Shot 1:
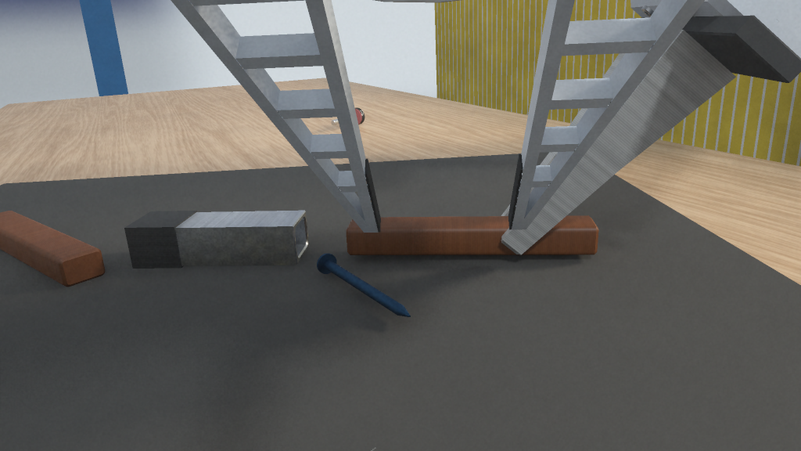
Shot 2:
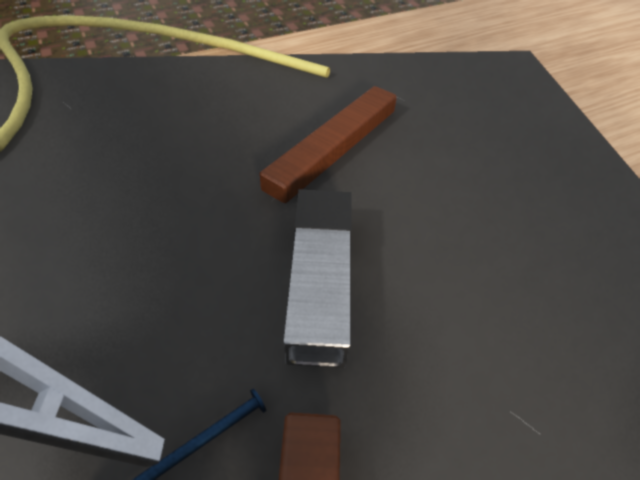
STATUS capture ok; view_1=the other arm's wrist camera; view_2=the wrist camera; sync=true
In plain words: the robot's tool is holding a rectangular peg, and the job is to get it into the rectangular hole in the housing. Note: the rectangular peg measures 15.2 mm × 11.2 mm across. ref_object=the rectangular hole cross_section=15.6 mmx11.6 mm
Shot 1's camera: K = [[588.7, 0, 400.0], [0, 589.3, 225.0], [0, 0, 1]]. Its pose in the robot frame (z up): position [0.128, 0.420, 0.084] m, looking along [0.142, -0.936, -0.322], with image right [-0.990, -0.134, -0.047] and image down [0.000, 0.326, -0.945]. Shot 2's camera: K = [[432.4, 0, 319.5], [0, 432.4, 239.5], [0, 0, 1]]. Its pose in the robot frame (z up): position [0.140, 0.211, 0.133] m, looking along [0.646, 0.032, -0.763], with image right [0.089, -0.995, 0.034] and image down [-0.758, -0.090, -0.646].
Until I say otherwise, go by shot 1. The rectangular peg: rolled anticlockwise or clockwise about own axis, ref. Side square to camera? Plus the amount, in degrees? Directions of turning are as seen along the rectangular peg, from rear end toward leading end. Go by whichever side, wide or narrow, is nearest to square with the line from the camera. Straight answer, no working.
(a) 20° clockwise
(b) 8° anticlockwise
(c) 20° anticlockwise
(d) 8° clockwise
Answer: c

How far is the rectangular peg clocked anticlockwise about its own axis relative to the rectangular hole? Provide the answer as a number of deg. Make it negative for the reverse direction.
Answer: 0
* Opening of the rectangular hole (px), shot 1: (301, 236)
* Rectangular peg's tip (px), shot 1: (349, 235)
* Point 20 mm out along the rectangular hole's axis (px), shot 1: (352, 236)
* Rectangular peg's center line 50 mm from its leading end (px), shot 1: (480, 235)
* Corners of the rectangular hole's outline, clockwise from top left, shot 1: (305, 216), (307, 243), (298, 258), (295, 229)
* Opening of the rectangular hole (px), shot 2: (316, 356)
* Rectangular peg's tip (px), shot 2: (312, 419)
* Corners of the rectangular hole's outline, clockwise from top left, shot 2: (290, 346), (342, 349), (340, 365), (291, 362)
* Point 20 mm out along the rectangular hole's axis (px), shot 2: (312, 423)
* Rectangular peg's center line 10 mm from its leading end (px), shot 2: (310, 458)
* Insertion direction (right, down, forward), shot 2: [0.04, -0.76, 0.65]
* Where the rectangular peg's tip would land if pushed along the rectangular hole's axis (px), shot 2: (316, 356)
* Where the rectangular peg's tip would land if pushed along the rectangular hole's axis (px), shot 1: (301, 236)

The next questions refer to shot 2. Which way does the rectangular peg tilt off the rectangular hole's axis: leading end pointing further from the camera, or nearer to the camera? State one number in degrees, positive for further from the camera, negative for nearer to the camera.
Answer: 0
